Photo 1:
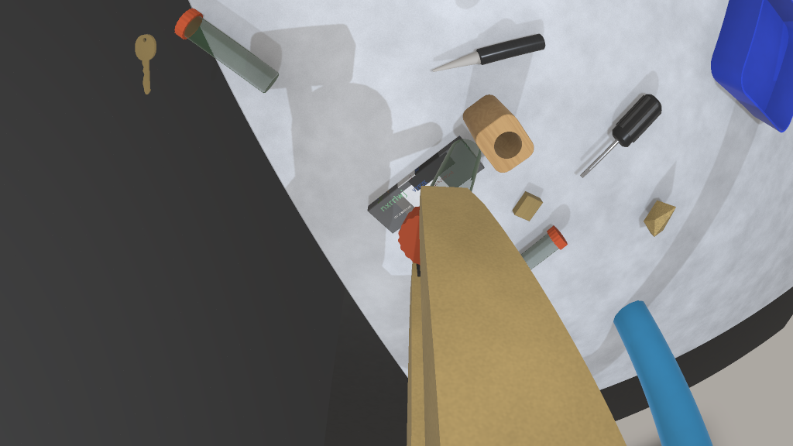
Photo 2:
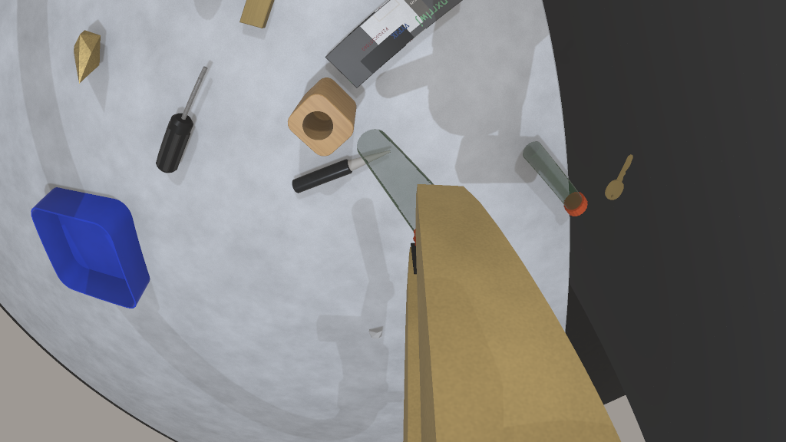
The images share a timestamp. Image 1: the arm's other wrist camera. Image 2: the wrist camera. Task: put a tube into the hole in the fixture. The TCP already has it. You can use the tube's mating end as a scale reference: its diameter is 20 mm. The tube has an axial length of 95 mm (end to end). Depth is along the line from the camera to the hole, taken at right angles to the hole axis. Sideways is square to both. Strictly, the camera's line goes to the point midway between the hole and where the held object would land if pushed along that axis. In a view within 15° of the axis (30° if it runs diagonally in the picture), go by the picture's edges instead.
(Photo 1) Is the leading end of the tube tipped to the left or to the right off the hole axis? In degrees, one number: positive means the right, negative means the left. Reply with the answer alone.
14
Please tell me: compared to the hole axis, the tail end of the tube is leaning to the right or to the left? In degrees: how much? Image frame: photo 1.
Left, 14°
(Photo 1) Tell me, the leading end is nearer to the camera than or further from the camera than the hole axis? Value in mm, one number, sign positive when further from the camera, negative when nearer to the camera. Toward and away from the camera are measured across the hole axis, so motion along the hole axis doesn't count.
-23.9
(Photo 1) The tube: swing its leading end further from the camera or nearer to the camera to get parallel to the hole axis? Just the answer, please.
Nearer
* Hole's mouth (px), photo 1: (508, 145)
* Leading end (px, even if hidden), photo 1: (465, 153)
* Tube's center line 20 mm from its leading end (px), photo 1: (460, 166)
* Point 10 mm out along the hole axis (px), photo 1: (512, 151)
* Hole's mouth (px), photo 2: (317, 125)
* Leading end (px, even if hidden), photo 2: (372, 143)
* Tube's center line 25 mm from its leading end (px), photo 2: (387, 162)
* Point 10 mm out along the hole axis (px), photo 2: (315, 131)
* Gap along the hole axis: 26.0 mm
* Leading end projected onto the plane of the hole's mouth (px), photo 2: (372, 128)
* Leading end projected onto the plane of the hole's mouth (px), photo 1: (458, 138)
